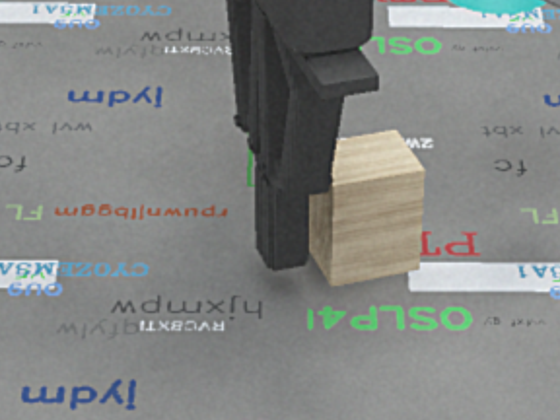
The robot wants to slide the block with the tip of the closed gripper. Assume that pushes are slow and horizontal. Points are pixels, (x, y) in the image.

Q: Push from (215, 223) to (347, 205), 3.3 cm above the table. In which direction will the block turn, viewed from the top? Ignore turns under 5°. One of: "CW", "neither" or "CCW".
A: CCW
